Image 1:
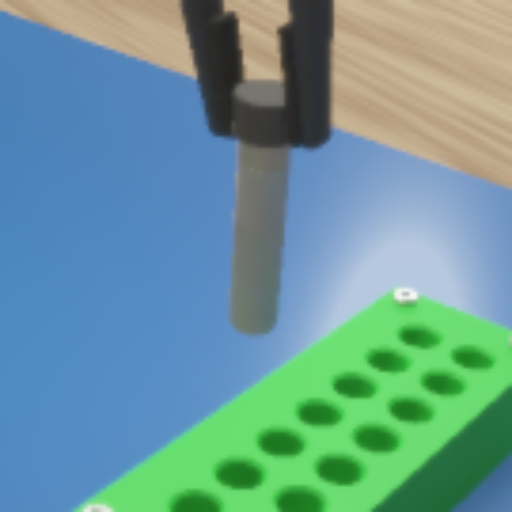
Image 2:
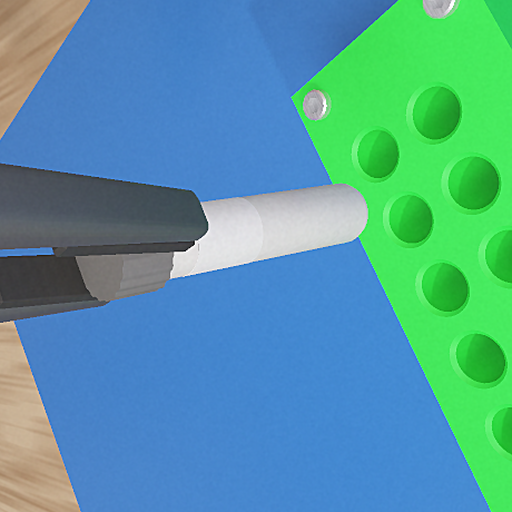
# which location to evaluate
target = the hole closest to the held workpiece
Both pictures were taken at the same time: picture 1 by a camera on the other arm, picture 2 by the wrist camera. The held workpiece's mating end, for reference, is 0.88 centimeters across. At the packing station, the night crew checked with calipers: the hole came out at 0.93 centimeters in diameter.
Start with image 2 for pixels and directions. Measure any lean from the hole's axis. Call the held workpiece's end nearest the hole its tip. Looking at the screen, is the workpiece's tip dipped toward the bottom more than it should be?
Yes
